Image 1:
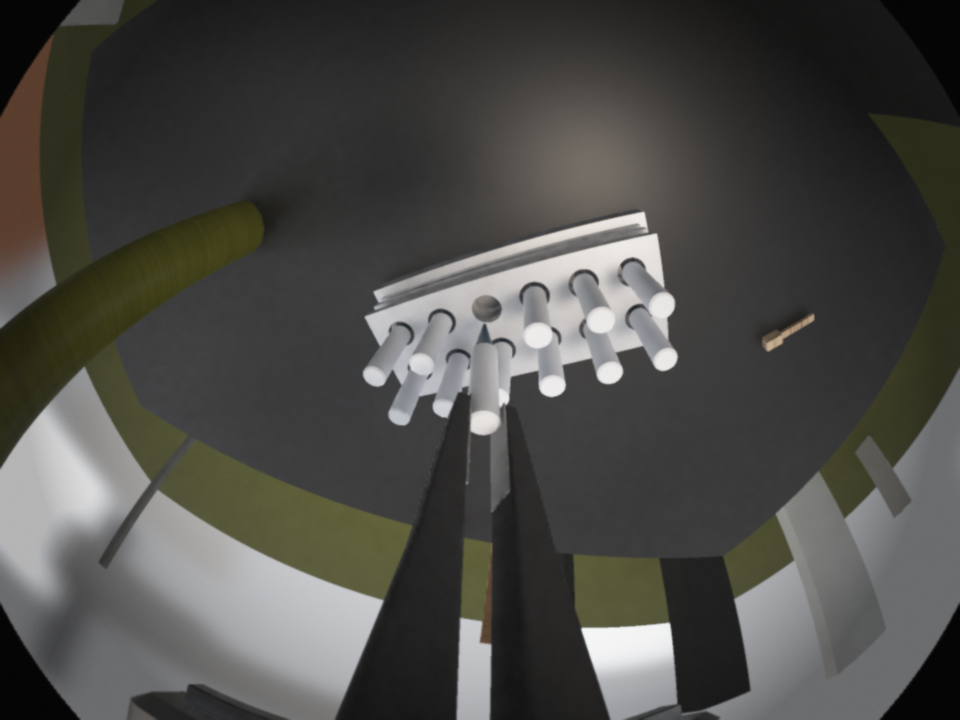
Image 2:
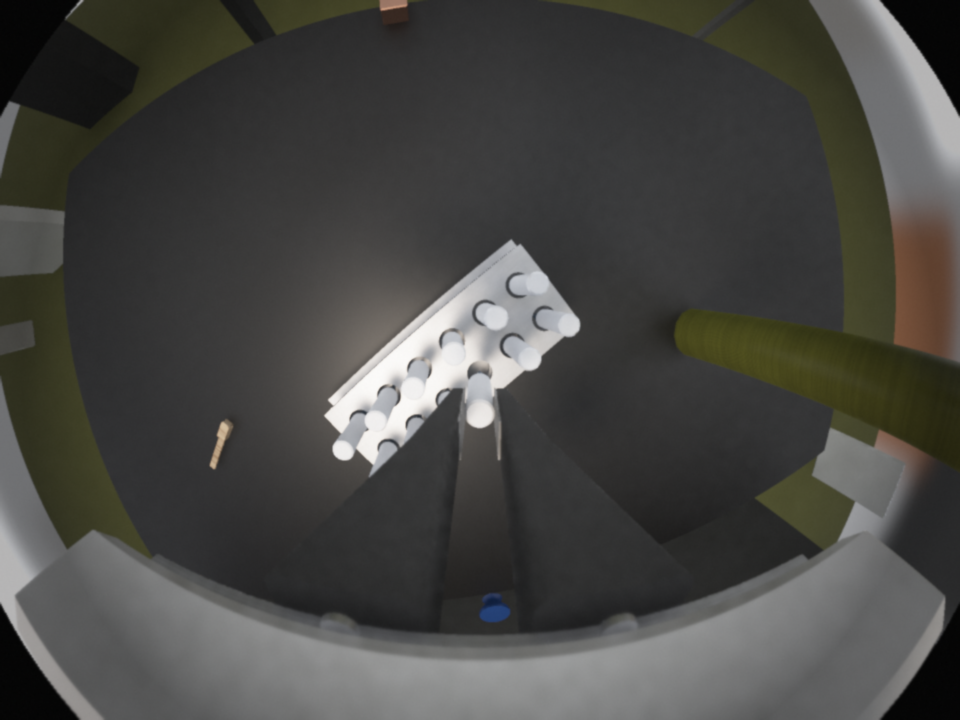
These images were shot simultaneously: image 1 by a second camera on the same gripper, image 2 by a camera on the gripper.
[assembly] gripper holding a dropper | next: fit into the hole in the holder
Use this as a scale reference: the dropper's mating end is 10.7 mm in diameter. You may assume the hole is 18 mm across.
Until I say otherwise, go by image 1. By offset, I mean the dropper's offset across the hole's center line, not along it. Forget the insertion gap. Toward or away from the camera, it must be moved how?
Toward the camera
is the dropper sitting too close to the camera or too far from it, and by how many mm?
too far from the camera, 3.8 mm
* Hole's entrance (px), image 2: (479, 373)
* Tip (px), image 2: (479, 372)
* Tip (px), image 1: (484, 324)
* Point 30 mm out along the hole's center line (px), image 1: (481, 332)
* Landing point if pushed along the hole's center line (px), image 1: (486, 315)
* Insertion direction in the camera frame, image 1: [0.12, -0.54, 0.83]
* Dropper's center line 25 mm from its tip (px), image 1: (484, 349)
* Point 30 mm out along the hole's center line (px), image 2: (485, 384)
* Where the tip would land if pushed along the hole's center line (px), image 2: (477, 368)
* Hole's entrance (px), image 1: (486, 309)
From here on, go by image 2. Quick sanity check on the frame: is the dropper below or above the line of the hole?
Above
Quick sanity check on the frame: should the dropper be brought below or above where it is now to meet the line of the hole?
Below
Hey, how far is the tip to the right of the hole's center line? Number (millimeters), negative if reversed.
-1.4
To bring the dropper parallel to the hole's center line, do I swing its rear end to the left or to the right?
Right
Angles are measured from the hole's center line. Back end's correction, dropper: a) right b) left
a
